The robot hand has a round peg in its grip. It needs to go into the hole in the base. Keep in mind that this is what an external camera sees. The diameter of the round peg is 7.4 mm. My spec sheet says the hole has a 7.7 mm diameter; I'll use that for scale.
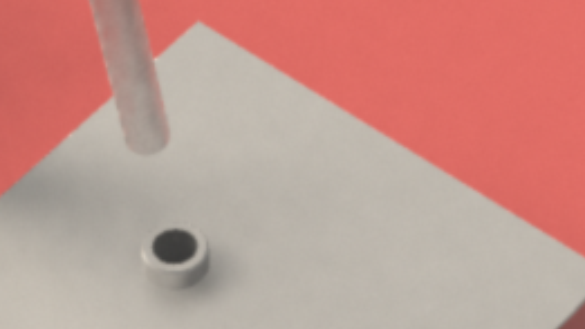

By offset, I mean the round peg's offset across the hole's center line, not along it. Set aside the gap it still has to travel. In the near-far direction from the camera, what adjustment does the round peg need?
Move it farther from the camera.
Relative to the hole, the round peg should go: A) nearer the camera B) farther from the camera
B
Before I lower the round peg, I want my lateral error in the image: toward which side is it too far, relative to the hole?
The left.
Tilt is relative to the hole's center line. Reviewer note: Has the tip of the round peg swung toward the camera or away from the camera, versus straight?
The tip has swung 5° away from the camera.
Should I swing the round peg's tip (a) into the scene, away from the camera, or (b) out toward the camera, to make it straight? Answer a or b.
b
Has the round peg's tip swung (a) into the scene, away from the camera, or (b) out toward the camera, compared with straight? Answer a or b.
a
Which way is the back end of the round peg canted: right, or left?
It's canted left.
